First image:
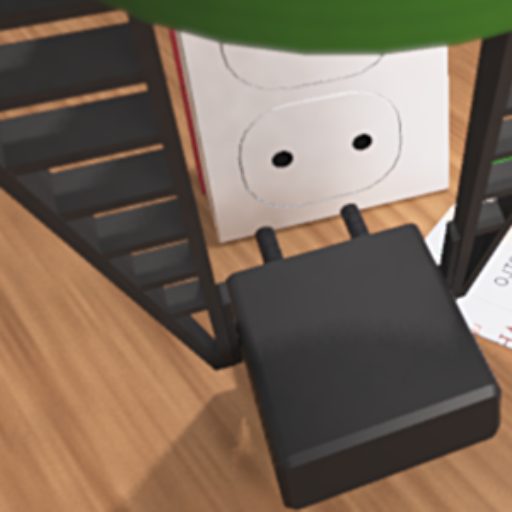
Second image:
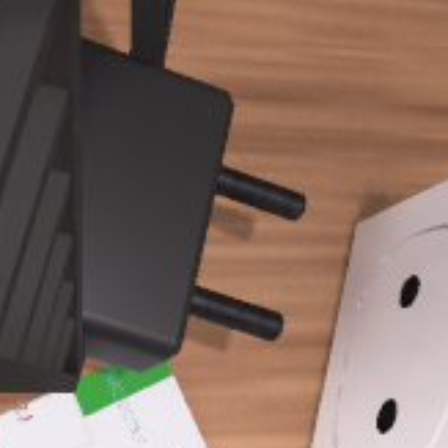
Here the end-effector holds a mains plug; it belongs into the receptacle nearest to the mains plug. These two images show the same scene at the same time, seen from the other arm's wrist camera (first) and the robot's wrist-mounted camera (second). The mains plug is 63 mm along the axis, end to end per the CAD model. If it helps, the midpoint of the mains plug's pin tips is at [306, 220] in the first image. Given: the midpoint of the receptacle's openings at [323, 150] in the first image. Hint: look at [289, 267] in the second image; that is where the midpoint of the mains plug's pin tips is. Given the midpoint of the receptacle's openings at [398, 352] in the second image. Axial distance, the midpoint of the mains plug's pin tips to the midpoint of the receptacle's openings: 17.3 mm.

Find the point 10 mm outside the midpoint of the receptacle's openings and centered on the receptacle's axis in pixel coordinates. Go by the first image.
[333, 176]
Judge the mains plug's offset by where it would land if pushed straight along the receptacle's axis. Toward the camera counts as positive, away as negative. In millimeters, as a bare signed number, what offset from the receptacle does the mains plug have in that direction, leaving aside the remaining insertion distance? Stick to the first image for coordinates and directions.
-2.9
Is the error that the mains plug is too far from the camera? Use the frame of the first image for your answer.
Yes
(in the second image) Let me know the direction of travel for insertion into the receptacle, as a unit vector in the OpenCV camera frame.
[0.91, 0.33, 0.23]
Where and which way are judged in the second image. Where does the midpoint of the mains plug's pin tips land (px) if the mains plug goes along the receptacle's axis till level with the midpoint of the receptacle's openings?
[391, 305]
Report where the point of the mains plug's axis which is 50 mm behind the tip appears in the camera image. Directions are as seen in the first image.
[374, 395]
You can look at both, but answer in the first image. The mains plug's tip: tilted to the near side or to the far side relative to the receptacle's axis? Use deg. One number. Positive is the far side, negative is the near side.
-1.5
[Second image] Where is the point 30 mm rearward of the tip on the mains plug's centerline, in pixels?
[99, 202]
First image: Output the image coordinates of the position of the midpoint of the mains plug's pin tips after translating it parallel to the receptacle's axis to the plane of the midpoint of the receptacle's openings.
[290, 173]
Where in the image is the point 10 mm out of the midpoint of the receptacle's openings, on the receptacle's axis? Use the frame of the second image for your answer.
[338, 330]
